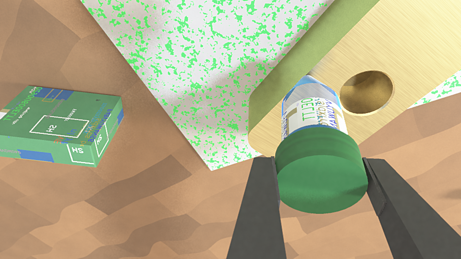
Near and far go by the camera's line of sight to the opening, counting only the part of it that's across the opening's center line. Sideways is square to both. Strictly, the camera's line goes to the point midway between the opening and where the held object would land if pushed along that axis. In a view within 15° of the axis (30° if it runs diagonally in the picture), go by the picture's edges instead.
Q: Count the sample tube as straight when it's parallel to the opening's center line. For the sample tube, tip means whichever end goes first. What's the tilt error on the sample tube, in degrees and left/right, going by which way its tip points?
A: 4° right
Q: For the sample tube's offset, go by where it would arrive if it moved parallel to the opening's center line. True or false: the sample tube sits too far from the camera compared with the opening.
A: False
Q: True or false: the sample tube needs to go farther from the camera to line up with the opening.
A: True
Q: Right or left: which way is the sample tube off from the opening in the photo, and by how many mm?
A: Left, 21.6 mm
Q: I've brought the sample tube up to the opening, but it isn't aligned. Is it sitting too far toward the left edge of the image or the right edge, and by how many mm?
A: The left edge, 21.6 mm
